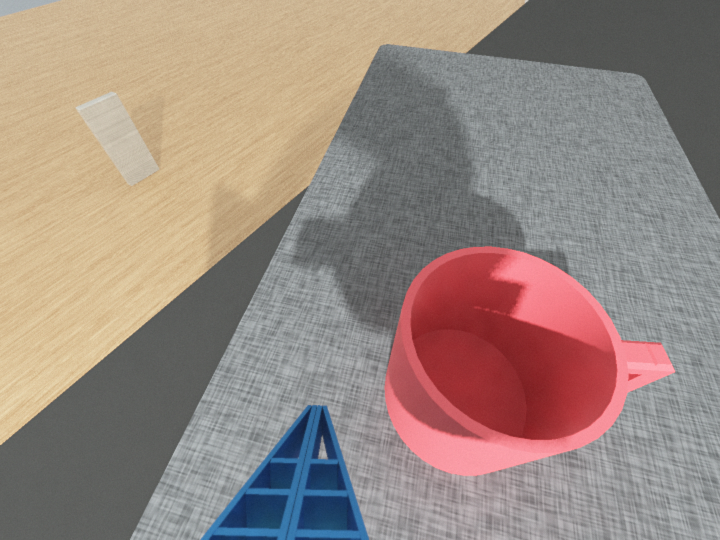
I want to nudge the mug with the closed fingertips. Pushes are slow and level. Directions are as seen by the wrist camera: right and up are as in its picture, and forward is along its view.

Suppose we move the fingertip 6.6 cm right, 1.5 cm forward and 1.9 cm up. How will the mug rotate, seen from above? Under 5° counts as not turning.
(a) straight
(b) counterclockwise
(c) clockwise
a

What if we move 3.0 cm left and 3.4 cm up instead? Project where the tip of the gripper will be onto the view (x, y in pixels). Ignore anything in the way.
(232, 324)

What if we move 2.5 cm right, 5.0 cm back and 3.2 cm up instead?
(403, 374)

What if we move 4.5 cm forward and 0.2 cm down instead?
(328, 382)

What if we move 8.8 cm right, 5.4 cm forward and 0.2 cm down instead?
(500, 376)
